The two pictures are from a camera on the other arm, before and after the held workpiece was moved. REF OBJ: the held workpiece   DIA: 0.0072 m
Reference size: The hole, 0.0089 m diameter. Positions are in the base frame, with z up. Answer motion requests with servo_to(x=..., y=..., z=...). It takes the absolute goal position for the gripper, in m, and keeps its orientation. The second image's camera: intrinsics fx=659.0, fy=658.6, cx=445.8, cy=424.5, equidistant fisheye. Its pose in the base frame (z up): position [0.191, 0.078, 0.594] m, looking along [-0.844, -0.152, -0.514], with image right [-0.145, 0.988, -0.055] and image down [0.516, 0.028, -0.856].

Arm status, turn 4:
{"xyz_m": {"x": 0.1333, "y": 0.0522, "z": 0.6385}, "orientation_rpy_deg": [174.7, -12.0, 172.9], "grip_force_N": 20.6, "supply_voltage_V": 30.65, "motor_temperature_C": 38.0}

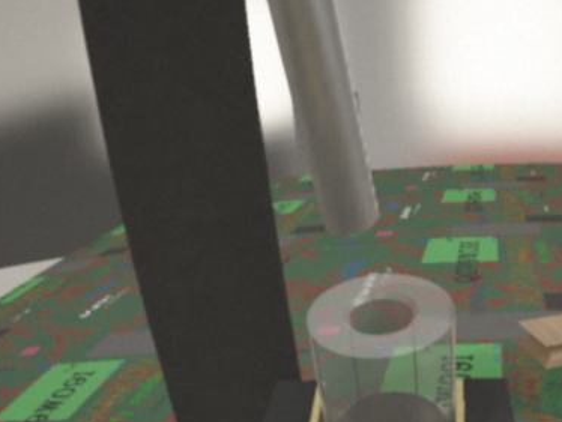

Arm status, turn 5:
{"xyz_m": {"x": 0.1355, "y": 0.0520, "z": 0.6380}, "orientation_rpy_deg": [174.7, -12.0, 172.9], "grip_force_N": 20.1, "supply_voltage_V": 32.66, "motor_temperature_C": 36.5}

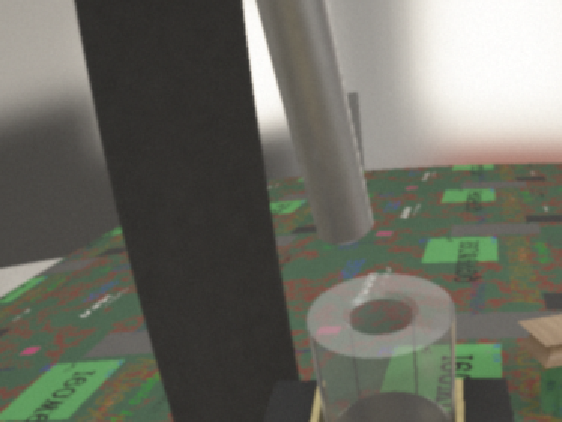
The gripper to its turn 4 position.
servo_to(x=0.1333, y=0.0522, z=0.6385)
